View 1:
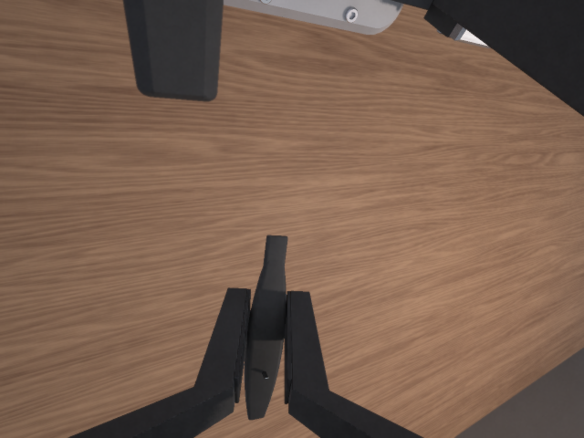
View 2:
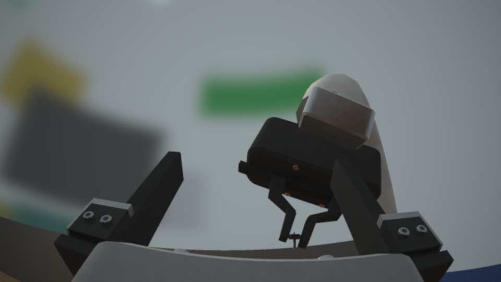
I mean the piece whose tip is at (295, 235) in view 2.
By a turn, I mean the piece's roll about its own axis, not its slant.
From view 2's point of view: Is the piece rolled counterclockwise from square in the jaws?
Yes
